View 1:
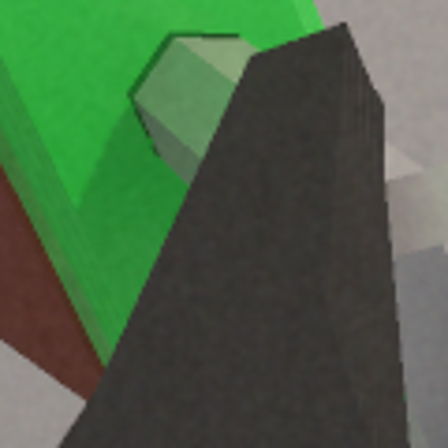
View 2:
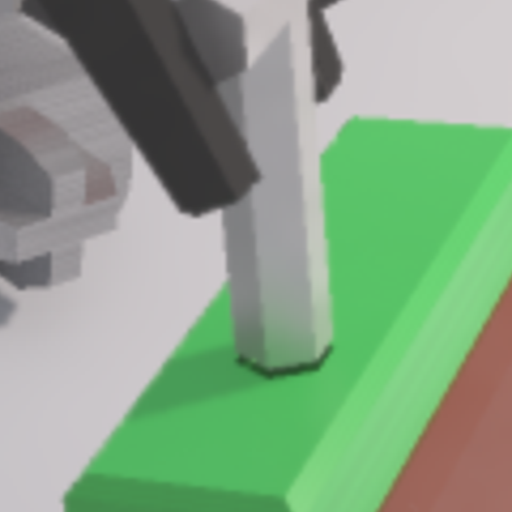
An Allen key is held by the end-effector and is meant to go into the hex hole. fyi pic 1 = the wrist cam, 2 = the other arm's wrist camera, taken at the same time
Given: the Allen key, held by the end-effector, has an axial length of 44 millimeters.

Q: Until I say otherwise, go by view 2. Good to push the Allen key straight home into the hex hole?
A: Yes. It's lined up and straight, so slide it straight in.
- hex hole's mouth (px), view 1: (197, 95)
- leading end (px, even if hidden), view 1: (200, 97)
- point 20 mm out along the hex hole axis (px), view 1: (304, 182)
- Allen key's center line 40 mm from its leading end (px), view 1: (444, 297)
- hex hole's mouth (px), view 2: (284, 354)
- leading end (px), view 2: (284, 349)
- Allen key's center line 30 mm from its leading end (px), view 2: (260, 70)
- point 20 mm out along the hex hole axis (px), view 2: (269, 172)
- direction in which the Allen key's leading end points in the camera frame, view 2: [0.09, 0.89, 0.45]
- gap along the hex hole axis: 0.0006 m
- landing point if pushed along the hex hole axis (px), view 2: (284, 354)
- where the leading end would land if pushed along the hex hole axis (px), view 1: (197, 95)
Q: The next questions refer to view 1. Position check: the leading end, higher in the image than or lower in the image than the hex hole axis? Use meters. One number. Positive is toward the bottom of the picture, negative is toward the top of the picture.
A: 0.0000
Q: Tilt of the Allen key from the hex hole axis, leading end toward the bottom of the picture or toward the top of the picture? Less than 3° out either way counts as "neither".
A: neither
